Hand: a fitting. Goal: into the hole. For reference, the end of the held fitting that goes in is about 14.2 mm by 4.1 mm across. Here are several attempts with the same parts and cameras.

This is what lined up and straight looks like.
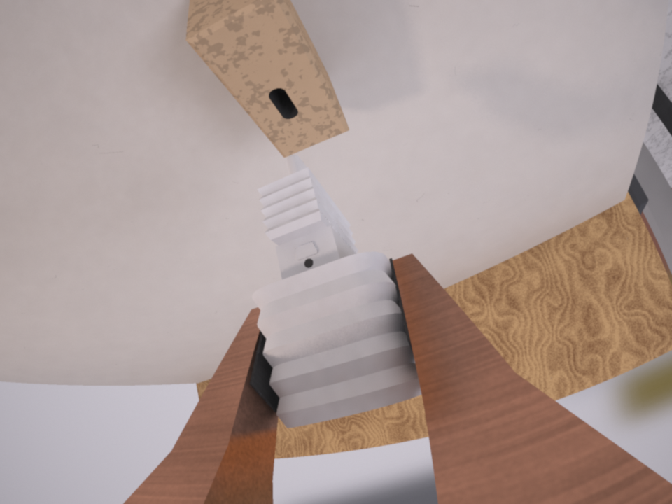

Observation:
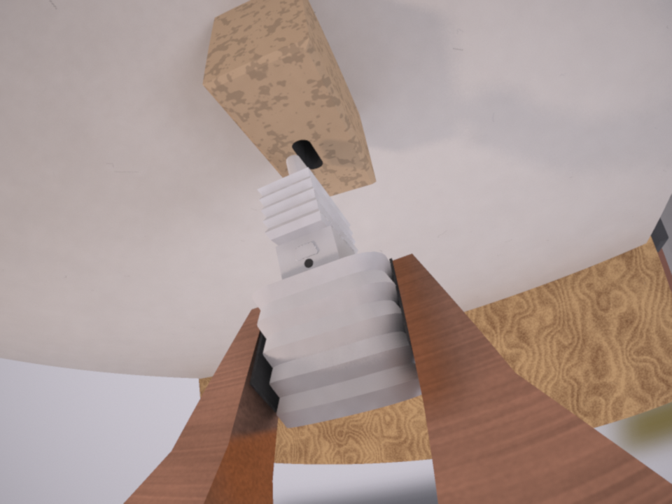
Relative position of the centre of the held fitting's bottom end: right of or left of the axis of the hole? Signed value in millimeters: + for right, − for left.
-3.1
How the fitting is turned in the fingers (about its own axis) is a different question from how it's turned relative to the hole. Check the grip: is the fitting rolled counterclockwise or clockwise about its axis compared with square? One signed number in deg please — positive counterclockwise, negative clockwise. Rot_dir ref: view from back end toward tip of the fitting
0.0
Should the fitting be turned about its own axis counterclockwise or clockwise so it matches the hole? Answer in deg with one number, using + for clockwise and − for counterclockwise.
0.0
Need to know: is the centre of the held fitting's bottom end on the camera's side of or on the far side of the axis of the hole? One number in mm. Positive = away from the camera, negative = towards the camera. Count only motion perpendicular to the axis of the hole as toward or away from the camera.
-3.5
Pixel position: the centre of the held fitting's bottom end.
[299, 167]

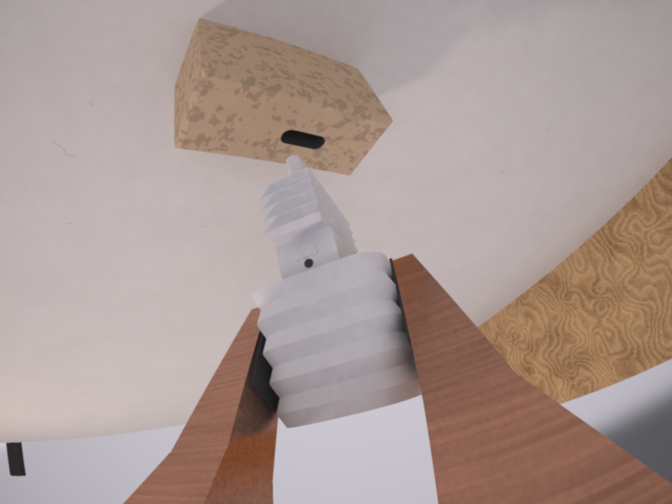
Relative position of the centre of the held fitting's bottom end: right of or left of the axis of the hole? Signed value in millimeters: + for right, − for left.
-4.1
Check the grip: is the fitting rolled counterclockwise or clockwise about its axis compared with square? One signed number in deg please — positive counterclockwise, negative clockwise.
0.0
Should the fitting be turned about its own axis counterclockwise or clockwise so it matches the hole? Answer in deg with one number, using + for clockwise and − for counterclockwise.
-38.3
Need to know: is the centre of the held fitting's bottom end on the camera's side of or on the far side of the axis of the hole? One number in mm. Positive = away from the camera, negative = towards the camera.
-3.2
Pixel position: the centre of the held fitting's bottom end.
[299, 167]

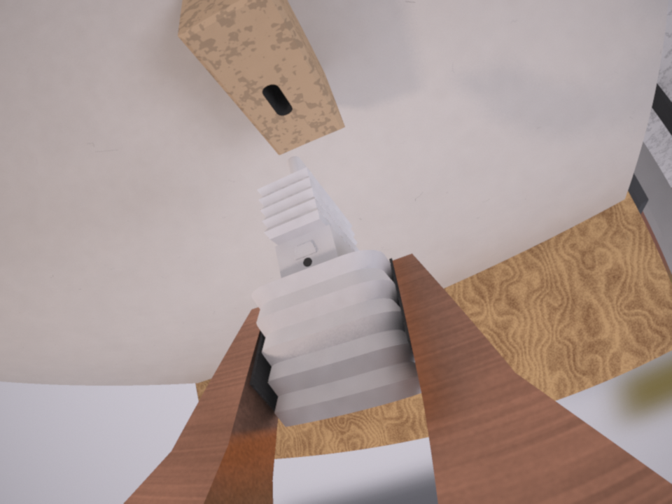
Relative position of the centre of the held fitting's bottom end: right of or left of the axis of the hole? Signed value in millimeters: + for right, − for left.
2.0
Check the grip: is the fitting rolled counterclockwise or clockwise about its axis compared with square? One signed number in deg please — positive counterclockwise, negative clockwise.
1.2
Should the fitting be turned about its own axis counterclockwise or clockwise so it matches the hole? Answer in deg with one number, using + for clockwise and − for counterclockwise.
1.2
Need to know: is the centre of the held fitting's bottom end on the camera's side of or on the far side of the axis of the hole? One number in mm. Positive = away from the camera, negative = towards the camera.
3.1
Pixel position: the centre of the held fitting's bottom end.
[300, 168]

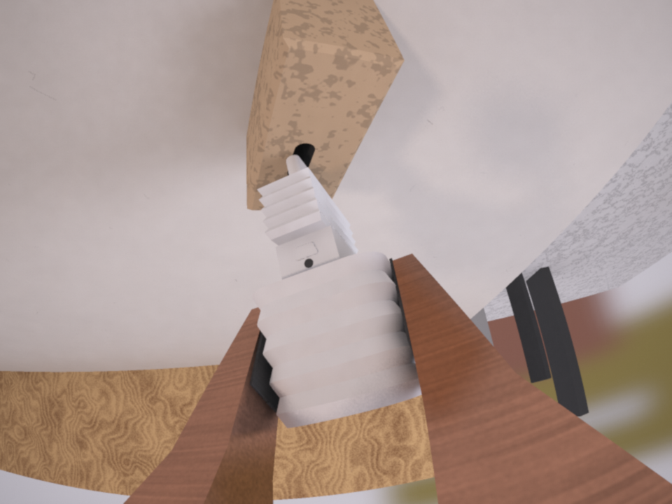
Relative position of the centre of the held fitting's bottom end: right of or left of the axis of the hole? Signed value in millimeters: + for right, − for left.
-0.5
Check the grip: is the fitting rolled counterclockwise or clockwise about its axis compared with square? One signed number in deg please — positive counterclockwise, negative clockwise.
0.0
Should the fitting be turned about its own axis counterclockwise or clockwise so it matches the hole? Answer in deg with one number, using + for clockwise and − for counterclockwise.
36.1
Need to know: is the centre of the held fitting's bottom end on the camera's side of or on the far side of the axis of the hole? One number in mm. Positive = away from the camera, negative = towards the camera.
1.8
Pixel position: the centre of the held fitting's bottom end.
[299, 167]

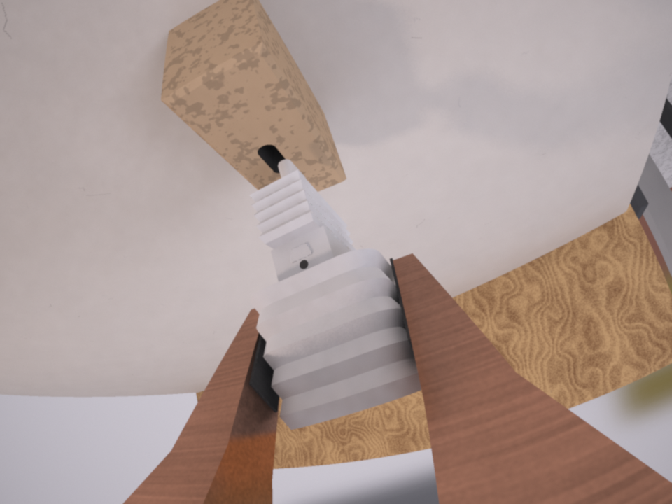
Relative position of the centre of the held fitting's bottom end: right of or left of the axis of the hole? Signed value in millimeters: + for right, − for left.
4.5
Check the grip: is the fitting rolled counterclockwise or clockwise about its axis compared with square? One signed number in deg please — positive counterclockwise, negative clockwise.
2.4
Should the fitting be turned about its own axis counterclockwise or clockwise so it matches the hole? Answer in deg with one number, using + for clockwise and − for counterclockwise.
2.4
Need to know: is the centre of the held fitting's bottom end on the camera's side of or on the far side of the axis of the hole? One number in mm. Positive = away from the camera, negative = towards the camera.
-1.4
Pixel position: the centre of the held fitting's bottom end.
[292, 171]
